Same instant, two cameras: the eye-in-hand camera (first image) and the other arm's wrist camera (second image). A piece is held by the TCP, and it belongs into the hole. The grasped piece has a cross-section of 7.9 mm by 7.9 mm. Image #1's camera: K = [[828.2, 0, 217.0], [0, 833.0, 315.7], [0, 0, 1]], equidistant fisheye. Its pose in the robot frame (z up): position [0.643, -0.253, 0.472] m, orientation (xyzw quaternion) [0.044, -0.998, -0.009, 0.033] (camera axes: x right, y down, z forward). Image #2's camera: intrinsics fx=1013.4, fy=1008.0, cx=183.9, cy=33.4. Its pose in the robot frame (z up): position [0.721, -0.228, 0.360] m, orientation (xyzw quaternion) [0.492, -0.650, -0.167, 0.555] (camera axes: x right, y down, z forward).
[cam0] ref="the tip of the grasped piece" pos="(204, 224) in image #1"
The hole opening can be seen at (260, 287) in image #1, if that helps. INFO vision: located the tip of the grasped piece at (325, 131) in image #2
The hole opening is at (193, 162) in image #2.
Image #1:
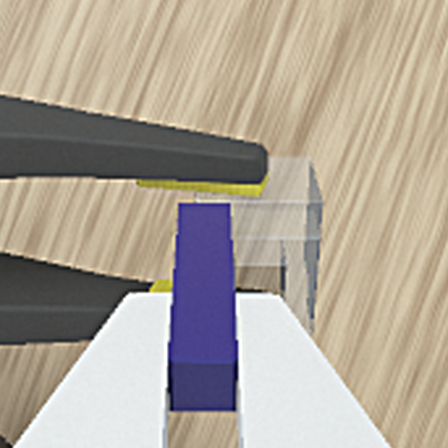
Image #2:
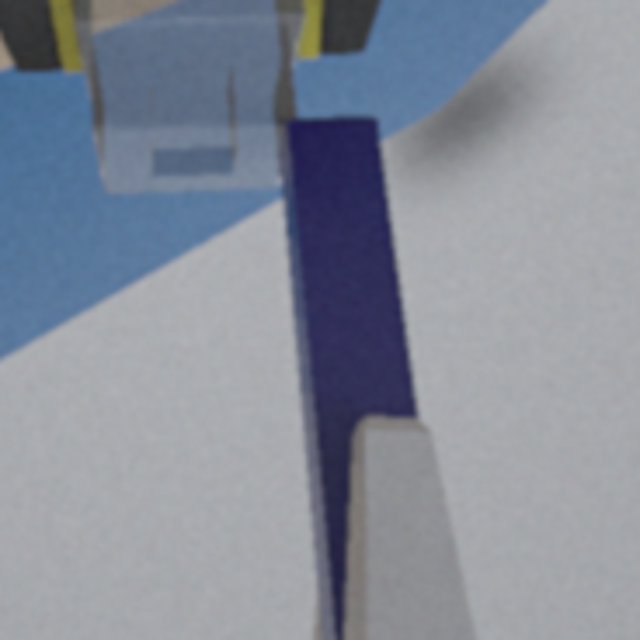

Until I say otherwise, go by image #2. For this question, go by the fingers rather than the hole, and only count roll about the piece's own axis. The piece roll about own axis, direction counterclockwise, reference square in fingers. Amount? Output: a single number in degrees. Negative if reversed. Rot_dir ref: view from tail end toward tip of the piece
0

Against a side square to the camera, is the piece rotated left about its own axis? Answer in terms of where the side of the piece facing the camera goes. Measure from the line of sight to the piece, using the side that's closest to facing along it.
no

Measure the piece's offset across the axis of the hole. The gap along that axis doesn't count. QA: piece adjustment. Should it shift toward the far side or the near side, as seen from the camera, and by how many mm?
Far side, 8 mm

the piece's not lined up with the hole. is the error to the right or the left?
to the right

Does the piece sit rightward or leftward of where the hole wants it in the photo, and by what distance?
Rightward, 13 mm
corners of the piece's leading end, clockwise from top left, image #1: (182, 204), (226, 204), (226, 244), (182, 244)
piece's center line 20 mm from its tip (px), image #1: (203, 291)
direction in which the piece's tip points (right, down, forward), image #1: [-0.01, -0.54, 0.84]
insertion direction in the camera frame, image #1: [-0.01, -0.54, 0.84]
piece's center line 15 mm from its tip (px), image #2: (344, 298)
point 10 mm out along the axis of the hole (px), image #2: (198, 262)
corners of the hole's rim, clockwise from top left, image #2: (151, 149), (237, 146), (233, 174), (153, 177)
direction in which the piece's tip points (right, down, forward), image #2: [-0.04, -0.89, 0.45]
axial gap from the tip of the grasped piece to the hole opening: 1 mm
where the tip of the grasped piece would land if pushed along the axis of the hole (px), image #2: (324, 123)
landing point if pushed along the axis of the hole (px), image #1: (204, 222)
